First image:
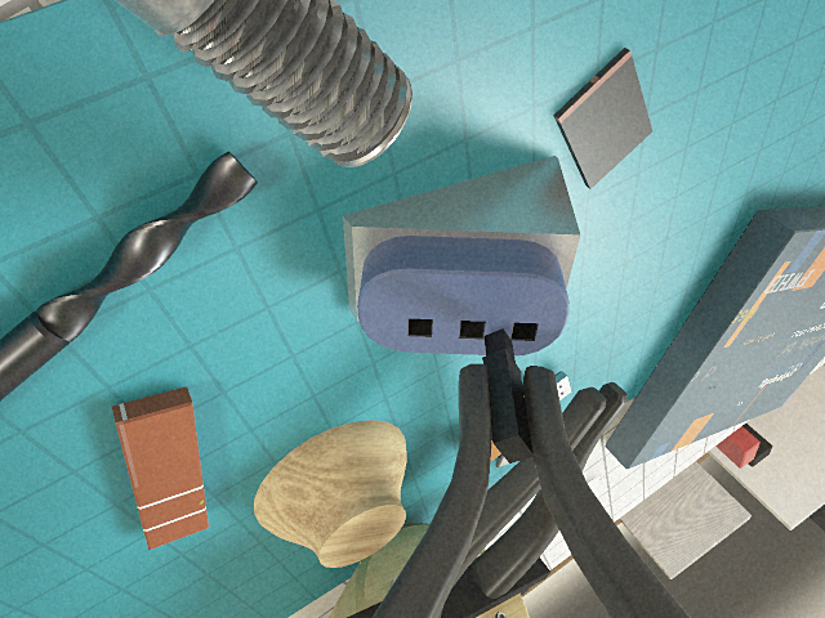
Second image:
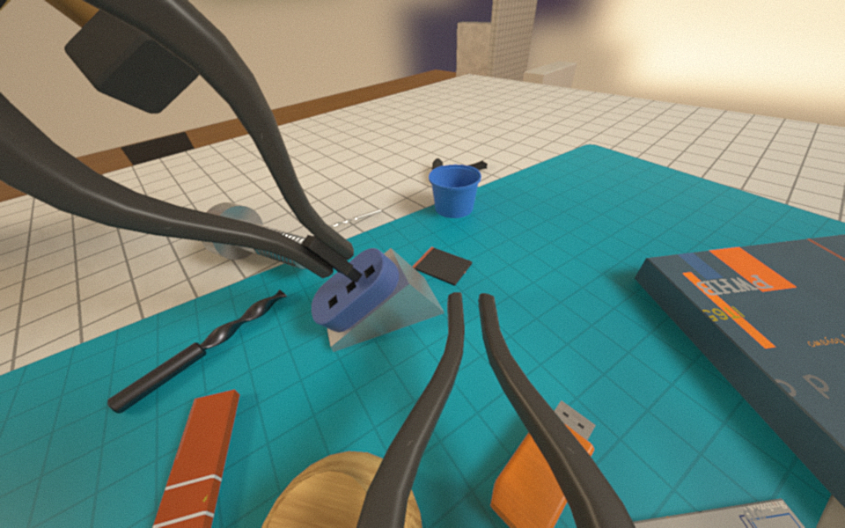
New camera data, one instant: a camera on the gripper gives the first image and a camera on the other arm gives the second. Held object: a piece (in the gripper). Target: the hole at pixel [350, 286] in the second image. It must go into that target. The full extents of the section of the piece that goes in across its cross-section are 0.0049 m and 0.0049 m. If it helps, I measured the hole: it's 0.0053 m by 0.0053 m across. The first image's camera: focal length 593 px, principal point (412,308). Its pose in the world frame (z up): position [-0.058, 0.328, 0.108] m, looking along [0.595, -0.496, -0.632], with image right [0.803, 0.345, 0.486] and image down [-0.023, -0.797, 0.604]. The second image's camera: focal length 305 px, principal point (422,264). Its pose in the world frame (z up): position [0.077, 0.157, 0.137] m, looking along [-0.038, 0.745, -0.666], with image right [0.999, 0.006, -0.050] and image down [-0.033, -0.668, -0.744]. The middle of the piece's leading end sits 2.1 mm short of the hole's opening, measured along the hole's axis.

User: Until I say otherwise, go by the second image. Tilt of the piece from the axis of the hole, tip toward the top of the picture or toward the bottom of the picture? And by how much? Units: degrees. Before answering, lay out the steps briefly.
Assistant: Tip at (357,277)
30 mm back along its center line: (309,241)
If it were straight, that would be at (308,244)
The difference has a component of 2.6 px toward the top of the picture
At about 2.44 px/mm, that's 2.6 / 2.44 = 1.1 mm
Its tail end leans asin(1.1 / 30) = 2° that way, so its tip points toward the bottom of the picture
Final answer: 2° down

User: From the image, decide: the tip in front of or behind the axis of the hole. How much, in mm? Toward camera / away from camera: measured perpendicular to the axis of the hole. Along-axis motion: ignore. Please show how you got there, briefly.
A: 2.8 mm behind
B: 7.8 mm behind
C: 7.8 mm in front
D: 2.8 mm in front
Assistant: The second image: tip at (357,277), hole at (350,286)
The first image: tip at (497,338), hole at (472,330)
Let g be the gap along the axis, d the offset away from the second image's camera, and s the offset downward in the second image
s ≈ -5.3 mm
In the second image it looks 0.0 mm out along the axis: 0.81 g + 0.59 d + 0.01 s = 0.0
In the first image it looks 2.2 mm out along the axis: 0.71 g - 0.67 d + 0.21 s = 2.2
Solving: g = 2.1 mm, d = -2.8 mm
Final answer: D

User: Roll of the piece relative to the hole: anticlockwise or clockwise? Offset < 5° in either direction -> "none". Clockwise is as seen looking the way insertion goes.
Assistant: Anticlockwise

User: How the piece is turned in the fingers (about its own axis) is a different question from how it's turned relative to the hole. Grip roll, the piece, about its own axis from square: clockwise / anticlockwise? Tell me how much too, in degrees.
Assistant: 32° anticlockwise
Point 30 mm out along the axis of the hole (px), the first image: (478,437)
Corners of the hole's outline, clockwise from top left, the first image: (461,321), (484,322), (482,338), (459,337)
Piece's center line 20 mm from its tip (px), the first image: (507,405)
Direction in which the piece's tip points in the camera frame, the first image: [0.01, -0.66, 0.75]
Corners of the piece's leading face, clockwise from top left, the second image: (357,272), (362,274), (357,283), (351,280)
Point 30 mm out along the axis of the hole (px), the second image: (302,255)
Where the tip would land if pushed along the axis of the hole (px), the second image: (360,279)
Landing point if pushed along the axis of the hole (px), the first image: (497,331)

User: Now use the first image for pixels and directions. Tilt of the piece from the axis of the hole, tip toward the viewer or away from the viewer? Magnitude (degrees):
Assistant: 2° away
